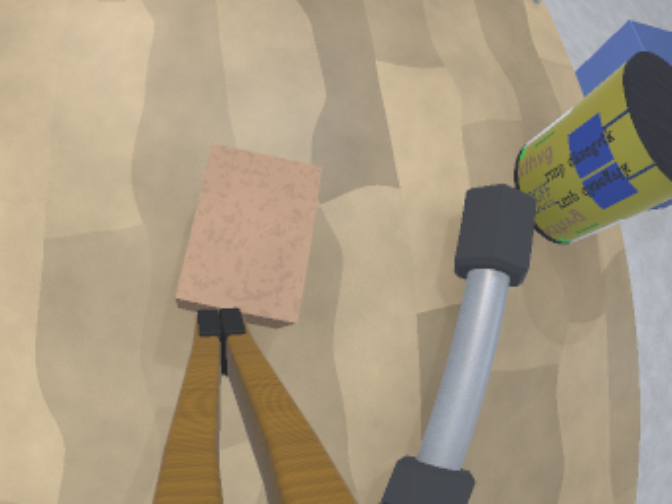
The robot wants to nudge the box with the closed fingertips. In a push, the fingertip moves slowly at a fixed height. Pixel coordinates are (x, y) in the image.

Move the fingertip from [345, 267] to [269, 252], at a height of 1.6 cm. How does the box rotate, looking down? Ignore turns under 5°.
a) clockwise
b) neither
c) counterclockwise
b
